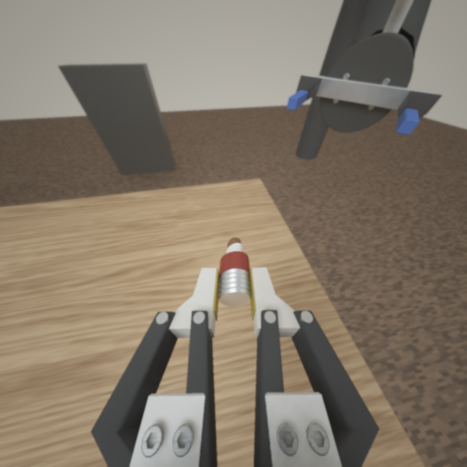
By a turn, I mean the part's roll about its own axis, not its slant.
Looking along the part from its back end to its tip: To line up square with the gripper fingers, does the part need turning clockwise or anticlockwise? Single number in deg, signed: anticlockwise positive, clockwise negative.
+30

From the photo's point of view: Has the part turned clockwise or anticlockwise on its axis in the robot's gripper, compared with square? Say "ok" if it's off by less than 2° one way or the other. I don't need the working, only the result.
clockwise

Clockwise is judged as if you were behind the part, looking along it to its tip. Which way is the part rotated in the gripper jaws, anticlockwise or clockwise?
clockwise

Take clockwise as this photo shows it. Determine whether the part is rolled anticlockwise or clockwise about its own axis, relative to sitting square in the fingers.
clockwise
